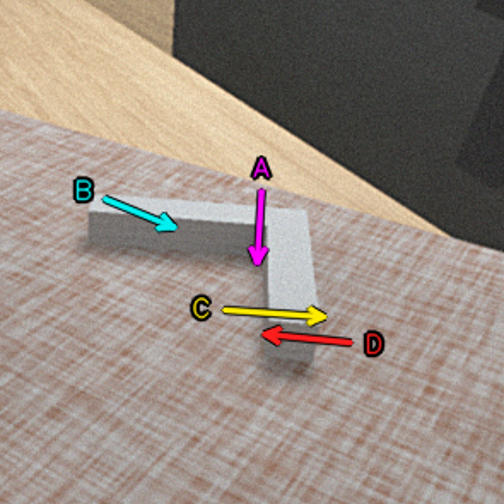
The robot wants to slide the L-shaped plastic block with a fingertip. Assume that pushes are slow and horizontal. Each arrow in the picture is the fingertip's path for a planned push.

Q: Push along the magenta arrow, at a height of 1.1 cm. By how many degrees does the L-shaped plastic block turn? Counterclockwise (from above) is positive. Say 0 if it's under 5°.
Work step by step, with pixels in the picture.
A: The push goes from [261, 191] to [257, 262].
In the picture, it goes mostly down.
The center of mass is at [233, 250].
The push's line passes right of the center of mass.
Pushing down, right of the center of mass, turns it clockwise.
Answer: -31
